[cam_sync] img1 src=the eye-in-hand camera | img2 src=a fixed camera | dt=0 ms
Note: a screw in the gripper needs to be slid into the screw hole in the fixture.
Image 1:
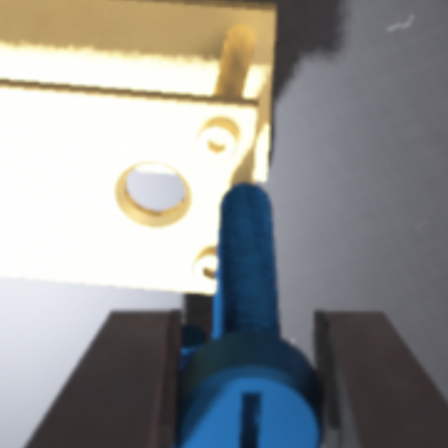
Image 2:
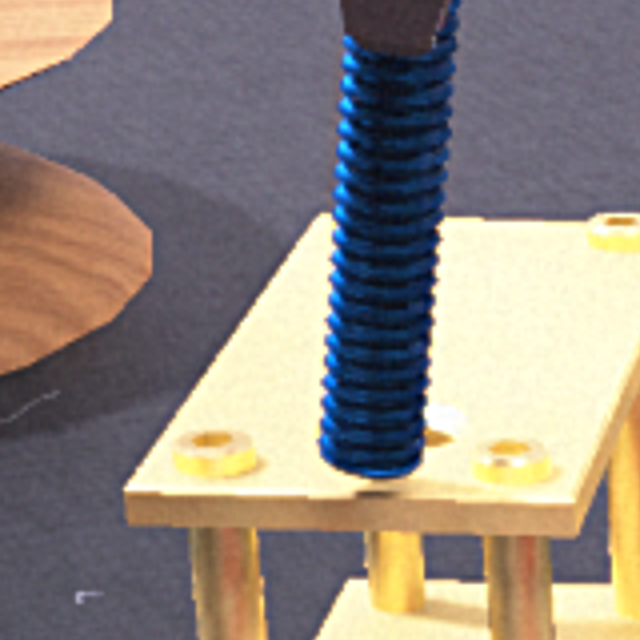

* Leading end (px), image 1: (244, 205)
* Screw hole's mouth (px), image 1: (153, 195)
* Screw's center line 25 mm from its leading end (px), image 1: (246, 286)
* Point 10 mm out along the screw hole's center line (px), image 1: (141, 233)
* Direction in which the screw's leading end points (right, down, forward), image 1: [-0.06, -0.30, 0.95]
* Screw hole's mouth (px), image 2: (394, 427)
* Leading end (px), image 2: (370, 458)
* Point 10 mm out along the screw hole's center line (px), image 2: (383, 302)
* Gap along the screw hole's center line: 2 mm
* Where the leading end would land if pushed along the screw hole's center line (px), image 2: (373, 488)
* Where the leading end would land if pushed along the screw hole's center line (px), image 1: (246, 197)

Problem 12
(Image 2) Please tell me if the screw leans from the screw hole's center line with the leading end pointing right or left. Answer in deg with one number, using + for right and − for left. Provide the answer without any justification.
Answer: -7.8

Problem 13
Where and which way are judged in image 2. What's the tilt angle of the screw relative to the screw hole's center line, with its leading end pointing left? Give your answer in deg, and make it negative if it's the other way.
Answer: +7.8

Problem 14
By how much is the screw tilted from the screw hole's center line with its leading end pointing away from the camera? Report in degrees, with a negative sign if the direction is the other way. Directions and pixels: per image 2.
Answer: +7.2

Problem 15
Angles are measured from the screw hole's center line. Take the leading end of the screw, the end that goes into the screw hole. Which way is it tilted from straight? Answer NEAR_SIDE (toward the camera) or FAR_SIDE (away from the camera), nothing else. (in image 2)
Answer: FAR_SIDE

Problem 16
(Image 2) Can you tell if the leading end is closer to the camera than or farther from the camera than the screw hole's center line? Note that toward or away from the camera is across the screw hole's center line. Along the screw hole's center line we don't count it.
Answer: Closer
